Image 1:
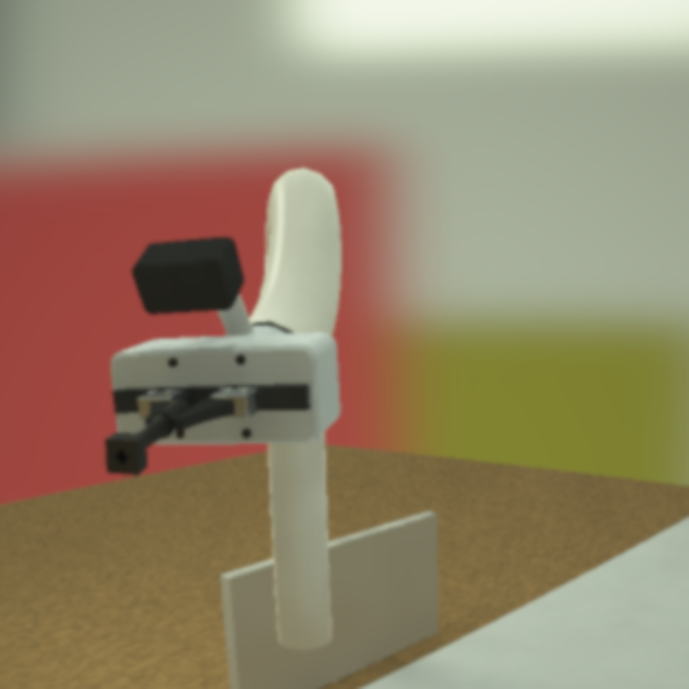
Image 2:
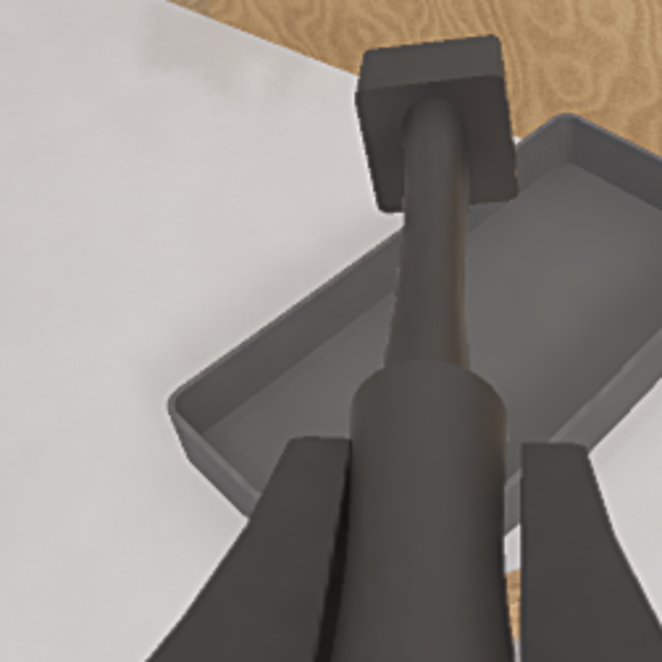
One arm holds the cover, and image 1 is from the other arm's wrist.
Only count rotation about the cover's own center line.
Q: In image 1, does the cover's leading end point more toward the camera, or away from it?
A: toward

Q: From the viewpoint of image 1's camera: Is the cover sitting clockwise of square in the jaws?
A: yes

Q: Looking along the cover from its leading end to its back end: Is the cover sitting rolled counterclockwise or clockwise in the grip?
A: clockwise

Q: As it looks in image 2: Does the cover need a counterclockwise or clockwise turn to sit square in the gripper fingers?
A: clockwise
